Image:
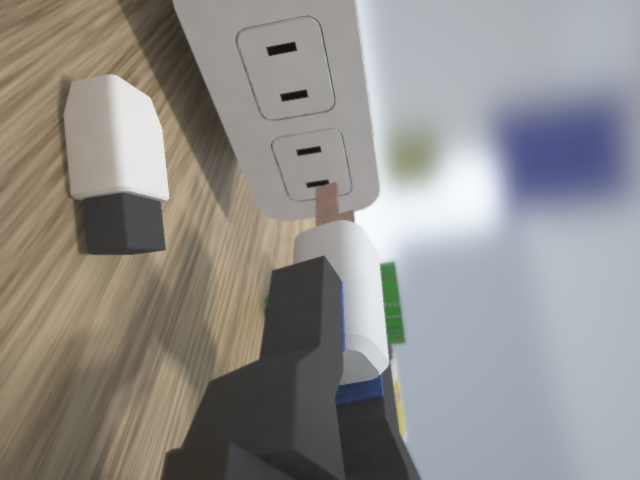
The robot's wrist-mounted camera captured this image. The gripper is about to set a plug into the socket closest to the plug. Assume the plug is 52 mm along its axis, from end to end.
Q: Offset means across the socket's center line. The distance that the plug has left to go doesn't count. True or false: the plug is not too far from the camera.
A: False
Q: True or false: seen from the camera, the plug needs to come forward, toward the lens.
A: True
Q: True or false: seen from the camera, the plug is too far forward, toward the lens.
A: False
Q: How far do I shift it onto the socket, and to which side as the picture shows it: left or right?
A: 6.4 mm to the left
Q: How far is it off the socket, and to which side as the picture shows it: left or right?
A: 6.4 mm to the right
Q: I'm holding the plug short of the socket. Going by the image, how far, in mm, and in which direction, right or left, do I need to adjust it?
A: 6.4 mm, left
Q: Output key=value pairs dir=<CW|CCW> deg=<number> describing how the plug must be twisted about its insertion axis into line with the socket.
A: dir=CW deg=13
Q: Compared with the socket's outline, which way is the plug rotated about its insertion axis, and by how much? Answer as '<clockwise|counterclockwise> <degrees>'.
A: counterclockwise 13
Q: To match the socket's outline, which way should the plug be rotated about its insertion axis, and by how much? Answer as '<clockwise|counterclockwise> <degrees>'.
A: clockwise 13
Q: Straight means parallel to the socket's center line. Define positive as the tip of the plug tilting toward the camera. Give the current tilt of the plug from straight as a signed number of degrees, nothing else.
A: 3
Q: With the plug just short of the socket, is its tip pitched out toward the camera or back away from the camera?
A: Out toward the camera
